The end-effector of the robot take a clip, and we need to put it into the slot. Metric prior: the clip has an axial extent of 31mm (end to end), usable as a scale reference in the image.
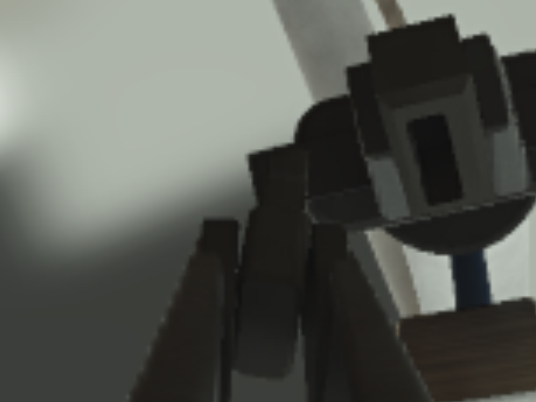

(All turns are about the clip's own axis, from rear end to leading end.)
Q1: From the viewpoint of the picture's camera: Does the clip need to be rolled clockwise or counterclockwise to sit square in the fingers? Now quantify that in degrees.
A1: 0 degrees
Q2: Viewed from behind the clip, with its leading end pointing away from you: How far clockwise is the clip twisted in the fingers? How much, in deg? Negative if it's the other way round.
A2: 0
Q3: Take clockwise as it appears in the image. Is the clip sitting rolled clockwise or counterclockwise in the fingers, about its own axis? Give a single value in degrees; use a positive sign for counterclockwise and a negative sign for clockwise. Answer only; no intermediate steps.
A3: 0
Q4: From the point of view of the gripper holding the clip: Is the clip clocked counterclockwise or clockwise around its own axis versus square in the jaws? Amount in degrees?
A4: 0 degrees
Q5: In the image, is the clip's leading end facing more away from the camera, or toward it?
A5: Away
